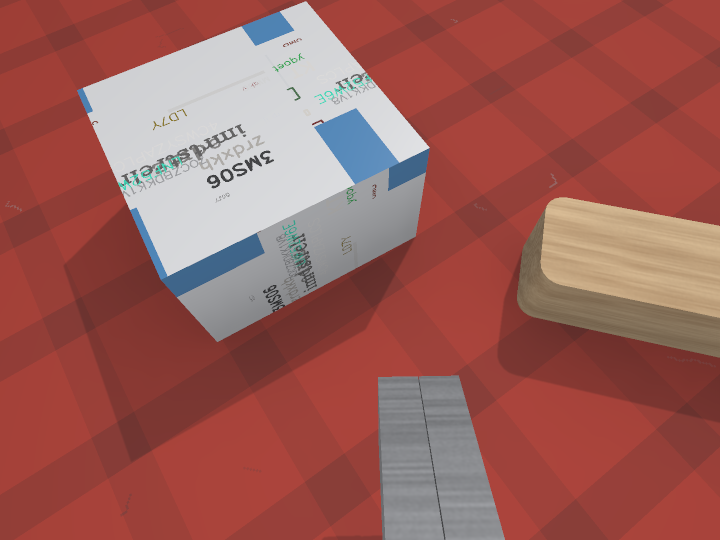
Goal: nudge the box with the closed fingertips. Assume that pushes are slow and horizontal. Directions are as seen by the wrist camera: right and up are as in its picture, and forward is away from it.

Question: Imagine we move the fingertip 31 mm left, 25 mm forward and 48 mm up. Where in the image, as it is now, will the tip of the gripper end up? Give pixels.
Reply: [289, 195]

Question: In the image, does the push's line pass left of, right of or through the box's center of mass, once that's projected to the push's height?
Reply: Through it

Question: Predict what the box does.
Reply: It slides along with almost no turn.
